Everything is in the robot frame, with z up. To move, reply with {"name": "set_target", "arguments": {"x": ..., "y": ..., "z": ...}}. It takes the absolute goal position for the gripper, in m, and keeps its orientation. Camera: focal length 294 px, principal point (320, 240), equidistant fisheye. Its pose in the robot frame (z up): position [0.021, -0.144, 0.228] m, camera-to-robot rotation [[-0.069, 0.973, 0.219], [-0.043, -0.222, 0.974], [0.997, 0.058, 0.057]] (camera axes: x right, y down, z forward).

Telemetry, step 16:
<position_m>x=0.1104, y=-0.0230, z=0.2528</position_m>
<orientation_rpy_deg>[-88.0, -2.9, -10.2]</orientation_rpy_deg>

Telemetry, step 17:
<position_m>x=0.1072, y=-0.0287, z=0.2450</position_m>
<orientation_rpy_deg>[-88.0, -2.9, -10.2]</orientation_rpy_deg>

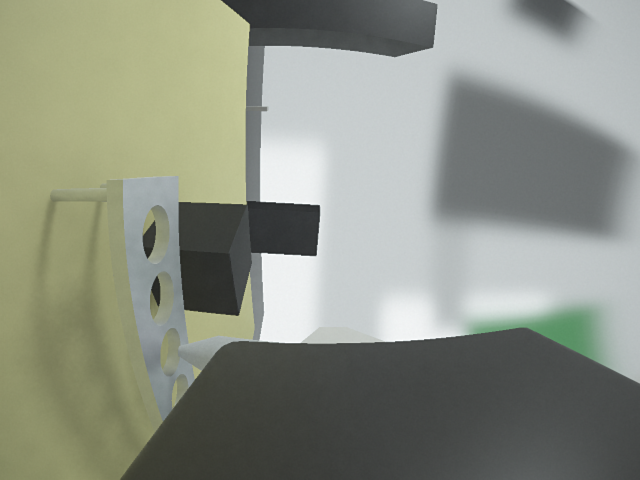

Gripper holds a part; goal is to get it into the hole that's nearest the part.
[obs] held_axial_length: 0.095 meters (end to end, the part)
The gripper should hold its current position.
{"name": "set_target", "arguments": {"x": 0.1072, "y": -0.0287, "z": 0.2450}}

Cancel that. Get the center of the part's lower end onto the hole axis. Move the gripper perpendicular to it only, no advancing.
{"name": "set_target", "arguments": {"x": 0.1081, "y": -0.0296, "z": 0.2450}}

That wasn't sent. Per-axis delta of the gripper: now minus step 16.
x=-0.0032, y=-0.0057, z=-0.0078
